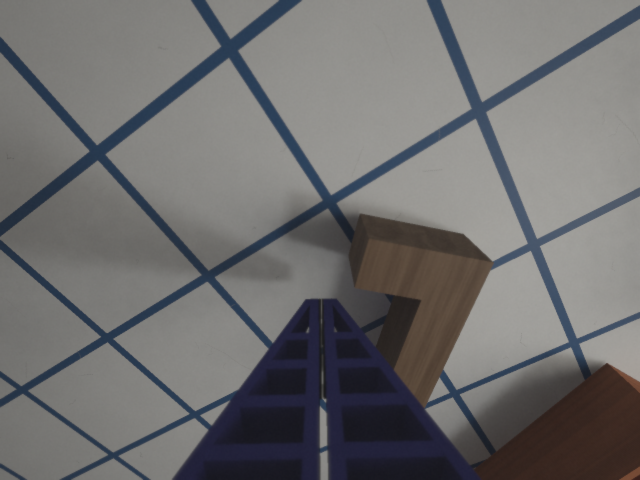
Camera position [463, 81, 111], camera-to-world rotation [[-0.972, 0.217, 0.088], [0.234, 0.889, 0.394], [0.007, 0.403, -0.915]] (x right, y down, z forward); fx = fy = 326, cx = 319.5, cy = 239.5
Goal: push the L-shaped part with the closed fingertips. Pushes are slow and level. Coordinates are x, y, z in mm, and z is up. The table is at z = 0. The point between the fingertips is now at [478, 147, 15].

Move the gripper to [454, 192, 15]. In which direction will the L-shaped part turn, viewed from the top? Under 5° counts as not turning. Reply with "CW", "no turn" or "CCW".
CCW

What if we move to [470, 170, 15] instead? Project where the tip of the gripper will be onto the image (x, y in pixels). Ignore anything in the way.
[354, 352]

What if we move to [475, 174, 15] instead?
[344, 363]
